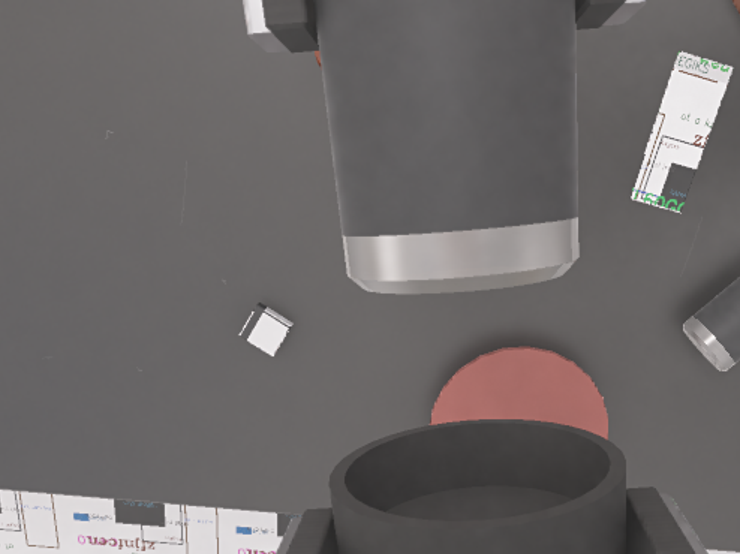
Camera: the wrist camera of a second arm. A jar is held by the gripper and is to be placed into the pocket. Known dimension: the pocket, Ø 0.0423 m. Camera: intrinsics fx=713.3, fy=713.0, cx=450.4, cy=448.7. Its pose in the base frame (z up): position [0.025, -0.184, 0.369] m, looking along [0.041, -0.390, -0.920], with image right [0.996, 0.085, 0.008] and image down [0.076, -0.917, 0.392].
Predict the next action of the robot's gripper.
It's lined up and straight, so slide it straight in.
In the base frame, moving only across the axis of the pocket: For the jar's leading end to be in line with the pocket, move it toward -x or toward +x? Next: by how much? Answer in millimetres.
0.0 mm
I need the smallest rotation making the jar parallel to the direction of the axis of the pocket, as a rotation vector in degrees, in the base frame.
[0, 0, 0]
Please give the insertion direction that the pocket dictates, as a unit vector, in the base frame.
[0.16, -0.99, 0.06]
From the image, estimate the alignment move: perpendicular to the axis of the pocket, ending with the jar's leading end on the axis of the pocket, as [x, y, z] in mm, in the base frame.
[0.0, 0.0, 0.0]
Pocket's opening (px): (476, 463)
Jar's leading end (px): (463, 278)
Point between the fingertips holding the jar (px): (446, 28)
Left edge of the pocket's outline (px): (346, 472)
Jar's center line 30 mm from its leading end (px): (447, 48)
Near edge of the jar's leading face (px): (464, 291)
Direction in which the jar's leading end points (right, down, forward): [0.08, 0.94, 0.34]
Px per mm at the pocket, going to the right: 6.2
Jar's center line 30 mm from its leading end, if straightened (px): (447, 48)
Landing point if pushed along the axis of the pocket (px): (476, 463)
